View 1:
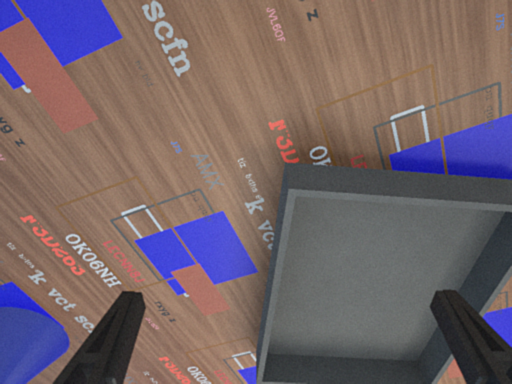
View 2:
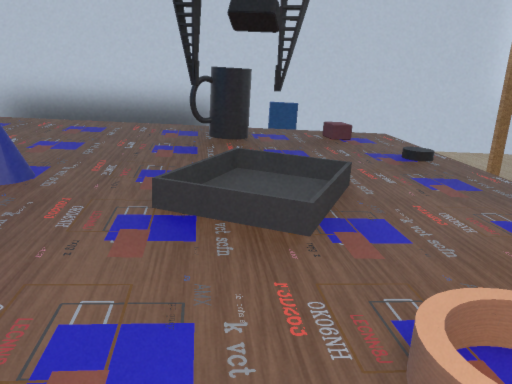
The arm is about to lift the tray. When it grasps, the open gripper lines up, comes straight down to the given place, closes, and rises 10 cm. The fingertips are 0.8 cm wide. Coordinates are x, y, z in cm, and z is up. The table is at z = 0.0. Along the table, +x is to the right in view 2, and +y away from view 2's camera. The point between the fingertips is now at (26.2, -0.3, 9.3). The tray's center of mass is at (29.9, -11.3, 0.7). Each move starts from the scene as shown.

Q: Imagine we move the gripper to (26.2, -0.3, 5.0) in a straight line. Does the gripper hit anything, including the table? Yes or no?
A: No

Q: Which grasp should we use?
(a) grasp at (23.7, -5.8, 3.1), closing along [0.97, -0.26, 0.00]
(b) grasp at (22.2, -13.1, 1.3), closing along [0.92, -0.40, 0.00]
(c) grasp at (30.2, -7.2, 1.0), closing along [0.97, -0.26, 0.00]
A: (b)

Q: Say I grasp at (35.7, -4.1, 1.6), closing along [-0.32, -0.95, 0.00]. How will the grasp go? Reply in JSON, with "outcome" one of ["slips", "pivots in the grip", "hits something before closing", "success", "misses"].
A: {"outcome": "success"}
